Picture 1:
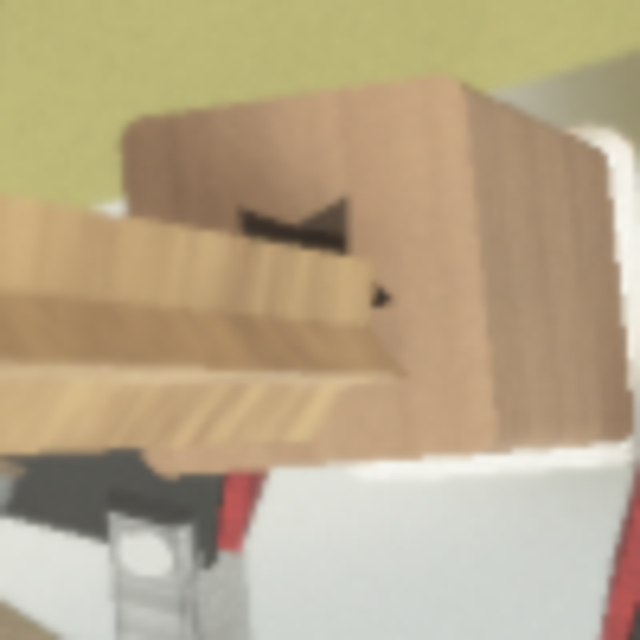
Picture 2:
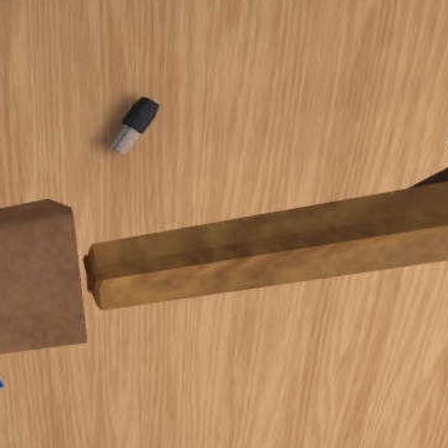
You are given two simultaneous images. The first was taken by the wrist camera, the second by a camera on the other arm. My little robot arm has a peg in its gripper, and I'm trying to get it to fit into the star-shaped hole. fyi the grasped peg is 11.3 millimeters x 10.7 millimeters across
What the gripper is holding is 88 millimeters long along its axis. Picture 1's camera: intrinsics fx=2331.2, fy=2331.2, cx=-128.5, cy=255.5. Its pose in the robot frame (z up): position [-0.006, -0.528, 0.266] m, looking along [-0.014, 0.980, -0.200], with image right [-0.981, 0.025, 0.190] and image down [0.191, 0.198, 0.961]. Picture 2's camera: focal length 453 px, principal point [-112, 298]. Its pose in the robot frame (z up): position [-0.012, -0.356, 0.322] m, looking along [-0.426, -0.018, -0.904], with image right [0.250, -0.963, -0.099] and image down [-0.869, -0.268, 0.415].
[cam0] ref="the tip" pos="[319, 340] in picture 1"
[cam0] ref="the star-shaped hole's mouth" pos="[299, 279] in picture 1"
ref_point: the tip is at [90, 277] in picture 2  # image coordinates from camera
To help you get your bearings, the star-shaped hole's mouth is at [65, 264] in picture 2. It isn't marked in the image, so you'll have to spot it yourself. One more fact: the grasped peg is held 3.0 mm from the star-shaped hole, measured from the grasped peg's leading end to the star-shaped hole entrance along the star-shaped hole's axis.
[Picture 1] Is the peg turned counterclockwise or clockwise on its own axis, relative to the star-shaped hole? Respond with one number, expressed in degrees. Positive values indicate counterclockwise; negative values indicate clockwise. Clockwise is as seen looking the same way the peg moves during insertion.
-8

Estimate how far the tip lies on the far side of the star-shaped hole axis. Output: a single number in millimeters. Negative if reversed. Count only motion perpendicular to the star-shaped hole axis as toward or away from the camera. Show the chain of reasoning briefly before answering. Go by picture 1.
Picture 1: tip at [319, 340], star-shaped hole at [299, 279]
Picture 2: tip at [90, 277], star-shaped hole at [65, 264]
Let g be the gap along the axis, d the offset away from picture 1's camera, and s the offset downward in picture 1
s ≈ 3.5 mm
In picture 1 it looks -1.7 mm out along the axis: 0.31 g + 0.95 d - 0.04 s = -1.7
In picture 2 it looks 3.5 mm out along the axis: 0.99 g + 0.01 d + 0.16 s = 3.5
Solving: g = 3.0 mm, d = -2.6 mm
Answer: -2.6

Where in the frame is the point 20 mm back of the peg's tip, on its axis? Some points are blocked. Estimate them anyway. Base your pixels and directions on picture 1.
[201, 331]

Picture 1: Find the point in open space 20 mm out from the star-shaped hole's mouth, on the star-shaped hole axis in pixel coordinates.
[182, 262]

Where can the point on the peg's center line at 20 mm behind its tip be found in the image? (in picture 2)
[222, 255]

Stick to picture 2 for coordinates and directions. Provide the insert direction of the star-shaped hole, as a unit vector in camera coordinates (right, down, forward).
[-0.96, 0.16, 0.21]

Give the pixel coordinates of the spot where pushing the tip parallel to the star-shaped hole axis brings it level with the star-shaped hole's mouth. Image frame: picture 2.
[71, 280]

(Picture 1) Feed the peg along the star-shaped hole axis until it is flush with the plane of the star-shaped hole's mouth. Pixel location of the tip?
[335, 341]
